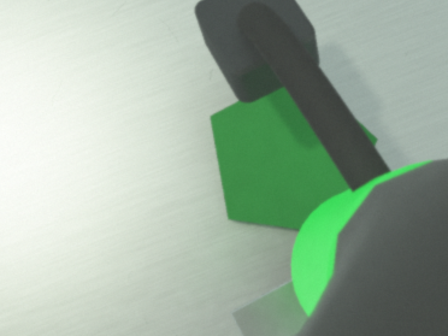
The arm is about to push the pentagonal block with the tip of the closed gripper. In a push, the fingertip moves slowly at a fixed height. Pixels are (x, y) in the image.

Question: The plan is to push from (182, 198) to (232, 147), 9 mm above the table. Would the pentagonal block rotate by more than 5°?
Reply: Yes.
